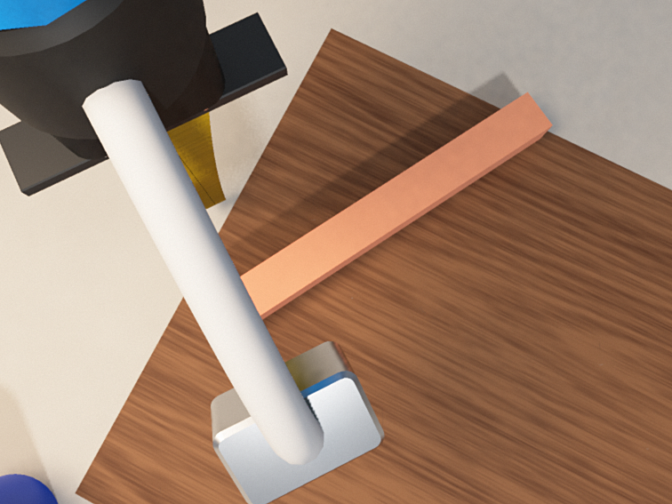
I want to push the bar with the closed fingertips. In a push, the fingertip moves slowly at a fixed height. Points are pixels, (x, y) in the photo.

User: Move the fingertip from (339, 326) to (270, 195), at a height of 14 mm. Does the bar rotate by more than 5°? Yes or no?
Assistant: Yes
